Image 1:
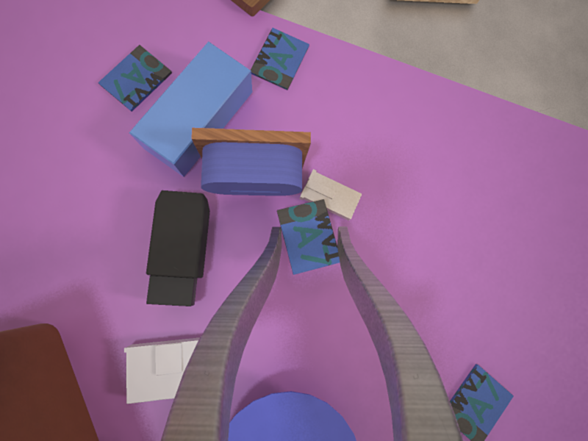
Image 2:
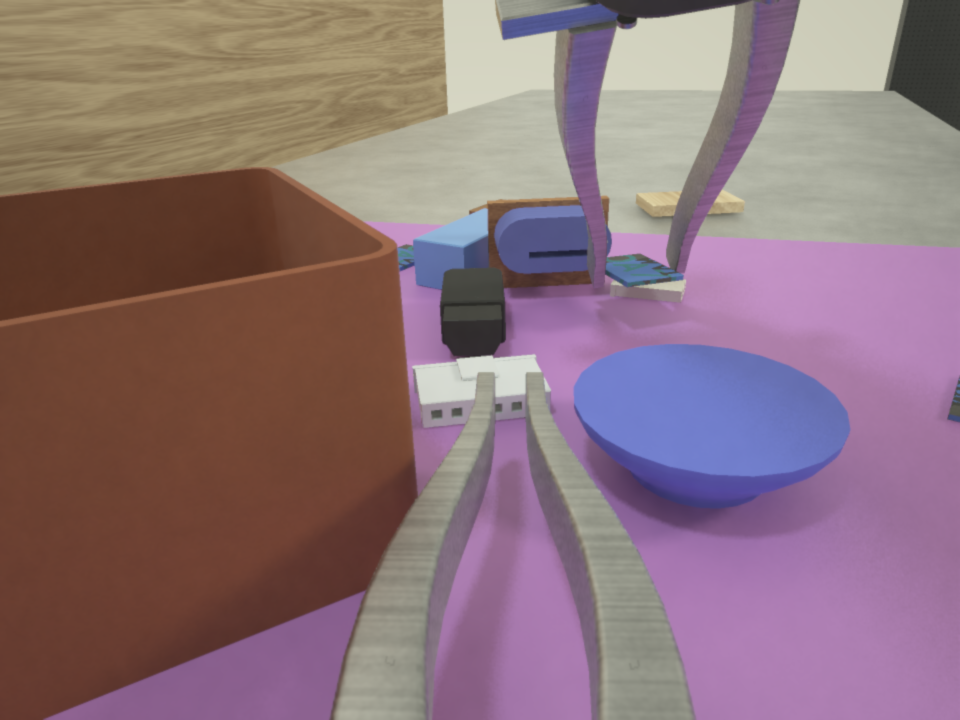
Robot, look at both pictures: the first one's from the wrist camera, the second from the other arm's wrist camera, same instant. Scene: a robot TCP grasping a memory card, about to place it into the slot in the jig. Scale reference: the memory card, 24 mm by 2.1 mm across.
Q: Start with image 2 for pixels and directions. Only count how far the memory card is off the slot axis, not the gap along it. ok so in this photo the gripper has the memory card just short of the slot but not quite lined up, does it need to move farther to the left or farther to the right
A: farther to the left
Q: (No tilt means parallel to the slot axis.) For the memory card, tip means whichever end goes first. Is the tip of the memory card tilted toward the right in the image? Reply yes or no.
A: no
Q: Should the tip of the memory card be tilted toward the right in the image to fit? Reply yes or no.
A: yes
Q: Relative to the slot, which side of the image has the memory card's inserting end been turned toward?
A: Left
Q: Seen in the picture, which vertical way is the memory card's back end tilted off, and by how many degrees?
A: Up, 1.6°
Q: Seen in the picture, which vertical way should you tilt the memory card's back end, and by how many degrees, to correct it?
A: Down, 1.6°
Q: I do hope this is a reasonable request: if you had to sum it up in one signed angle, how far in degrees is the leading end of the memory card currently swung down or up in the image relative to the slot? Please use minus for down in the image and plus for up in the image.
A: -1.6°
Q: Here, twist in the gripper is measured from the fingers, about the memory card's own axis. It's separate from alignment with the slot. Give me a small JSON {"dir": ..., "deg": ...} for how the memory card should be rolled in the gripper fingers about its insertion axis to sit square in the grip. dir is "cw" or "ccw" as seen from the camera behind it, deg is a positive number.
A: {"dir": "ccw", "deg": 8.4}
